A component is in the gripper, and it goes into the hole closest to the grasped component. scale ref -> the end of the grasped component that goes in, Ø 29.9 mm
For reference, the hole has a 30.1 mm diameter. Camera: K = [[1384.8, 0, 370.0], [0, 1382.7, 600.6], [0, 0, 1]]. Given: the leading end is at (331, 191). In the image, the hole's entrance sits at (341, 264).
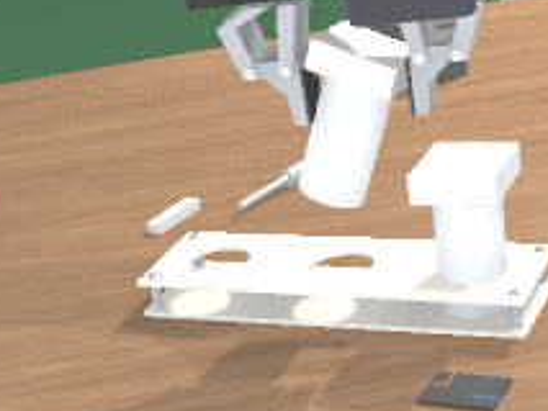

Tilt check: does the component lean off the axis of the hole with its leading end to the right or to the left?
left
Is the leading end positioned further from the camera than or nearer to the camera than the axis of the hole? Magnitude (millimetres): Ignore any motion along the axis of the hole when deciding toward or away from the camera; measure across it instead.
Can't tell exactly from this view: probably between 6.0 mm nearer and 7.0 mm further. A closer look or another angle would help.
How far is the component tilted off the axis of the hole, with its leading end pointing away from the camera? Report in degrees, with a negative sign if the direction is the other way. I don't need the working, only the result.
3
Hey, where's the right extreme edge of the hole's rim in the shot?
(374, 259)
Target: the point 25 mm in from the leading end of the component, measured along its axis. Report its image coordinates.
(345, 137)
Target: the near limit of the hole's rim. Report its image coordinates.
(343, 278)
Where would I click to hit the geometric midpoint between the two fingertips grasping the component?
(366, 111)
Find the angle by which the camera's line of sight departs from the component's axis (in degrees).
67
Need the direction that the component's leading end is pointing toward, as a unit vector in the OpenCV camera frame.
[-0.26, 0.75, 0.62]
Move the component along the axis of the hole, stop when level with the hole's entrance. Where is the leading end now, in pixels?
(341, 264)
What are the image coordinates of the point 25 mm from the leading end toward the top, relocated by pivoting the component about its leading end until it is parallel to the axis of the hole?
(323, 135)
